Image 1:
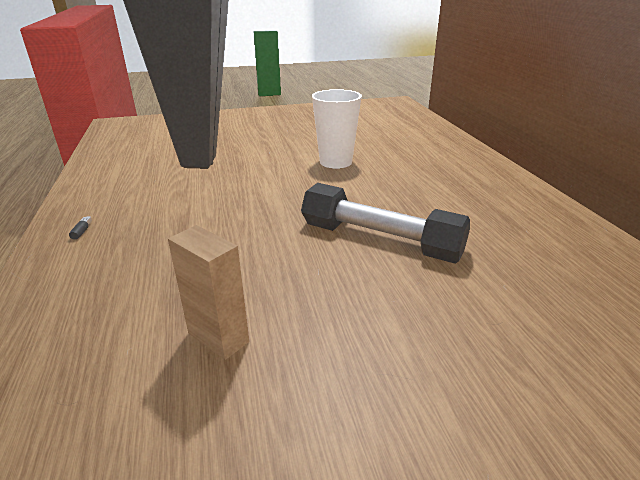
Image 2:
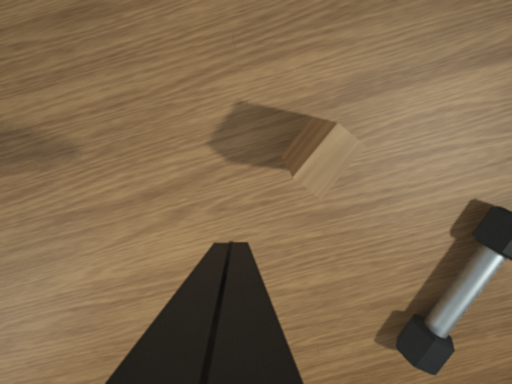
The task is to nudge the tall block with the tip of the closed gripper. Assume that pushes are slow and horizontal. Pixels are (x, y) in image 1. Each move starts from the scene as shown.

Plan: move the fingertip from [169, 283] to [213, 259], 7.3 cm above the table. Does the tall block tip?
Yes

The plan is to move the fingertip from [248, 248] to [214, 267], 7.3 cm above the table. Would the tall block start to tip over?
Yes.

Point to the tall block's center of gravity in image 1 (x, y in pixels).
[210, 293]
